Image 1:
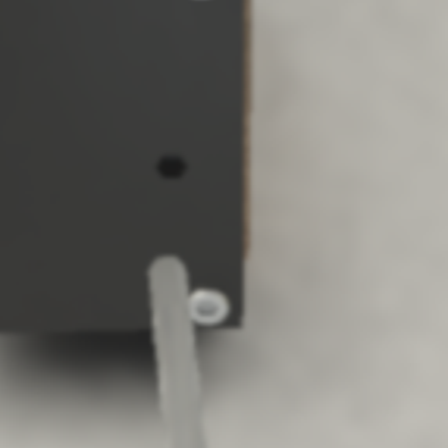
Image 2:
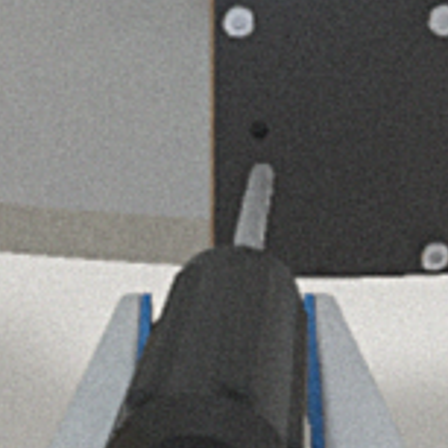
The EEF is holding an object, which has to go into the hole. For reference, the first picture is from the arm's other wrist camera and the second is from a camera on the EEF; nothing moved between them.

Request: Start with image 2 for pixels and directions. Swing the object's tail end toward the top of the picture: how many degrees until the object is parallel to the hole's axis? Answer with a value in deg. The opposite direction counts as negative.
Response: 0.4
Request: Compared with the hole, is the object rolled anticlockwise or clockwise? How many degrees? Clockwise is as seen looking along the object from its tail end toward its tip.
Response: Unclear from this view: probably between 21.0° clockwise and 7.0° anticlockwise. A closer look or another angle would help.
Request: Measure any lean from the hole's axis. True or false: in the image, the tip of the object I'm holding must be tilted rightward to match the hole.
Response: False
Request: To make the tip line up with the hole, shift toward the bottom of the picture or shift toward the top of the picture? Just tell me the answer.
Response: Up
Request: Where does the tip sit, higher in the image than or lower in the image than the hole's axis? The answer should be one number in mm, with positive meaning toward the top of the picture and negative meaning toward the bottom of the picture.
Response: -2.3
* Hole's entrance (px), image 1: (171, 167)
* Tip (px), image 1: (167, 268)
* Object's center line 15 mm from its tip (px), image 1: (175, 343)
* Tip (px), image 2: (262, 172)
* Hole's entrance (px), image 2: (259, 129)
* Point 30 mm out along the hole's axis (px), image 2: (263, 164)
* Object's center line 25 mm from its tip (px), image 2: (254, 211)
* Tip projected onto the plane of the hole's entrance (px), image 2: (258, 139)
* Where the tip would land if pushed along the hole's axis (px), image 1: (171, 153)
